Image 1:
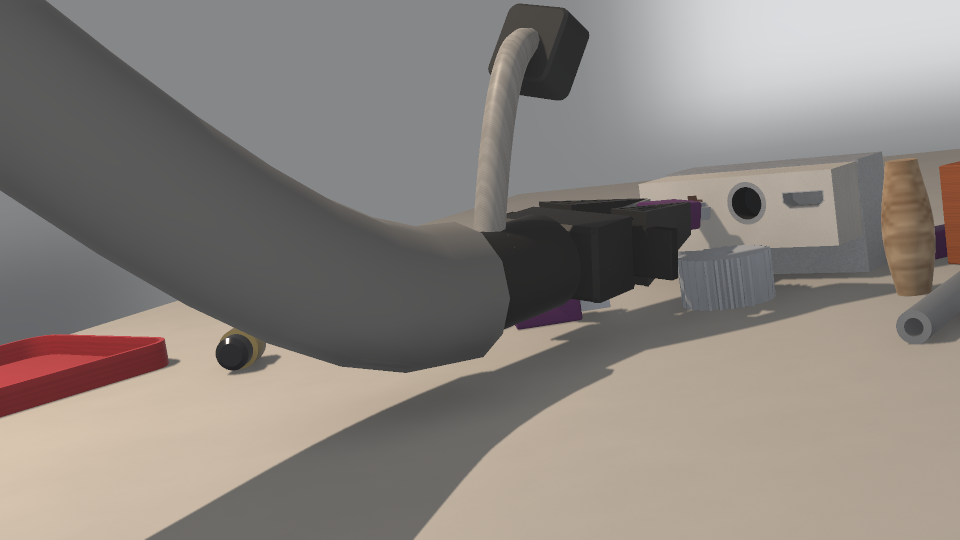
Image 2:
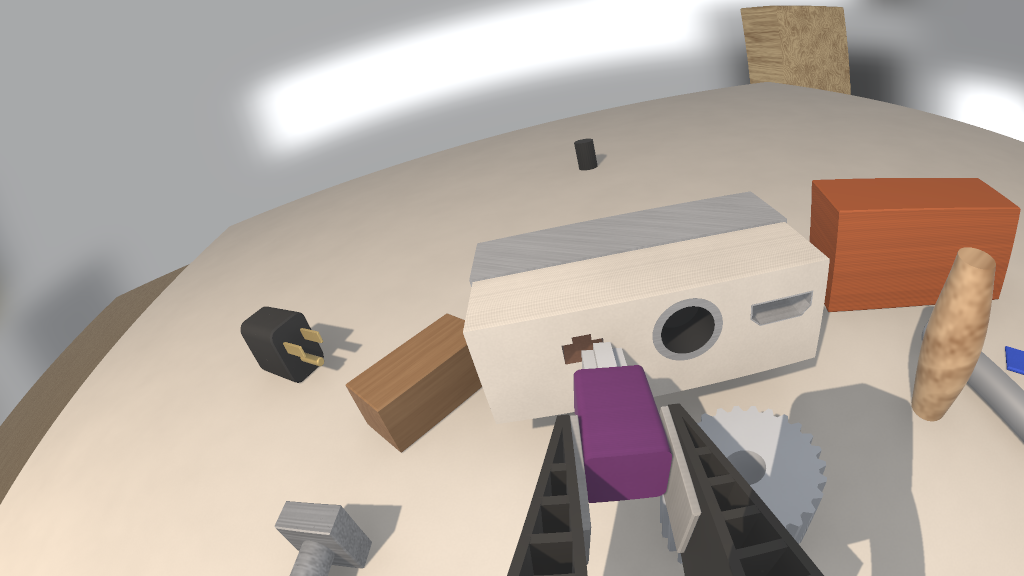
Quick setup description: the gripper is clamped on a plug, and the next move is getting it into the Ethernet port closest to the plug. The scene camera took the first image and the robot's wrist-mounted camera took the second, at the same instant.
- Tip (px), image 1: (701, 212)
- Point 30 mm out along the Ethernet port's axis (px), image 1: (663, 215)
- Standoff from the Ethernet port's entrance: 0.7 mm
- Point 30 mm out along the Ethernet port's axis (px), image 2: (596, 427)
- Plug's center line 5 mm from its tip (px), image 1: (696, 212)
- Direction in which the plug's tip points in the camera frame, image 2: [0.05, -0.40, 0.92]
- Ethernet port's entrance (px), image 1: (693, 206)

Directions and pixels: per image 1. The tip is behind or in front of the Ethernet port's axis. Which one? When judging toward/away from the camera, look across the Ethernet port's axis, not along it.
In front

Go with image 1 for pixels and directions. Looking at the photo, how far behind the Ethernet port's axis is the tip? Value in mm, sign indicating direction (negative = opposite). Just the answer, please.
-3.9
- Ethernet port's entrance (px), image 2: (584, 351)

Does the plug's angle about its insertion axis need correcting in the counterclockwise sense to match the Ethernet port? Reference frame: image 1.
Yes.

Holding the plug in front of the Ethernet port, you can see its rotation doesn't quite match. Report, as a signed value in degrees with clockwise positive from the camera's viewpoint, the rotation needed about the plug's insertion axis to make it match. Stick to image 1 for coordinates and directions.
-7.7 degrees
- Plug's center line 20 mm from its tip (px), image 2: (610, 400)
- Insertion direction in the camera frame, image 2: [0.02, -0.49, 0.87]

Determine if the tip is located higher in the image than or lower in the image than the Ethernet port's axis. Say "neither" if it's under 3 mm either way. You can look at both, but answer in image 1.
Lower

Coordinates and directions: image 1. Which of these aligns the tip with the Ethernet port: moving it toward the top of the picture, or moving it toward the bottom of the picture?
Up
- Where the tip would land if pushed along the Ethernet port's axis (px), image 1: (701, 212)
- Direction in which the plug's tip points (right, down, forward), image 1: [0.65, -0.09, 0.76]
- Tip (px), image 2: (601, 358)

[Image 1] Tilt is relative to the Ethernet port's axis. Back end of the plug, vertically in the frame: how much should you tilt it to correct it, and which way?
5.9°, down

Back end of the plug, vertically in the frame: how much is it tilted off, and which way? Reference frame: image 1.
5.9°, up
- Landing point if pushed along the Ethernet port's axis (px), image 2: (601, 356)

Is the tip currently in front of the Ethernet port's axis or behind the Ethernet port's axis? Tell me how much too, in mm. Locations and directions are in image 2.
Behind, 3.2 mm

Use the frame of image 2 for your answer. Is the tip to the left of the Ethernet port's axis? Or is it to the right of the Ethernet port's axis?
Right

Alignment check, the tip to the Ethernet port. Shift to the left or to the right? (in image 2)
Left
